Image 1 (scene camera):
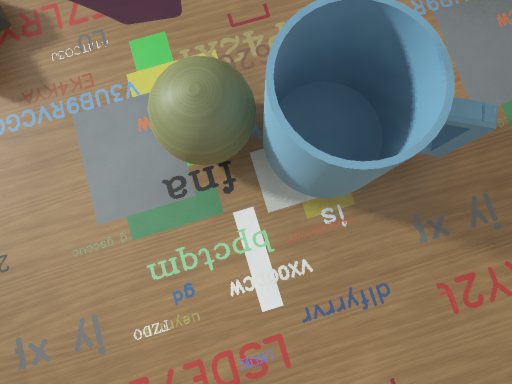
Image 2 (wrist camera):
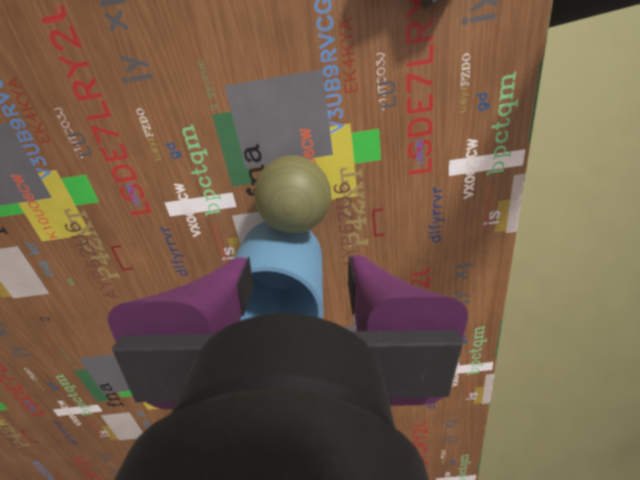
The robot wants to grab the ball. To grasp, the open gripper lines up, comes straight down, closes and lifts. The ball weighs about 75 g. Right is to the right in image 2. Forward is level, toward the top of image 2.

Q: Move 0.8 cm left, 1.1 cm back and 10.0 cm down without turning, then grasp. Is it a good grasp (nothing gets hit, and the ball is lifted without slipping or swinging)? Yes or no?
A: No
